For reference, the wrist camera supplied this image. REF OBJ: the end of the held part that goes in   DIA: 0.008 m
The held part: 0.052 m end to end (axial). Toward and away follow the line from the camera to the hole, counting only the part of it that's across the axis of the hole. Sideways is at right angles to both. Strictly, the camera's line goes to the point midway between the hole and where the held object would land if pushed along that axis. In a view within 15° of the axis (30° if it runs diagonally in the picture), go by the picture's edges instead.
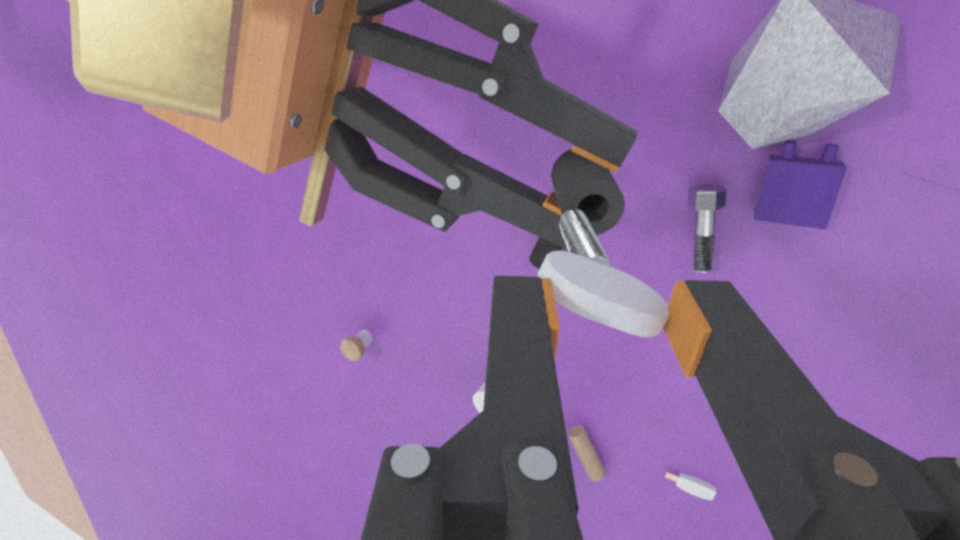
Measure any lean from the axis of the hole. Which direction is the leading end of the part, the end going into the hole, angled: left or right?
left
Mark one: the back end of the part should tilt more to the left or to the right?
left
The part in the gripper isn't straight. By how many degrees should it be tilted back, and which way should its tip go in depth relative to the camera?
7.5°, tip toward the camera
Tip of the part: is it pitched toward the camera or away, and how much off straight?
Away, 7.5°
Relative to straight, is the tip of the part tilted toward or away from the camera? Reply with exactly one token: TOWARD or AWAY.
AWAY
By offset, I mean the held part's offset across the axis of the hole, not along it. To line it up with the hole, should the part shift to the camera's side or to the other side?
the camera's side
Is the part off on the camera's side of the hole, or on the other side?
the other side
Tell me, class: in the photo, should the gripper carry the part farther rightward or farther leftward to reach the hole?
It should carry it farther rightward.
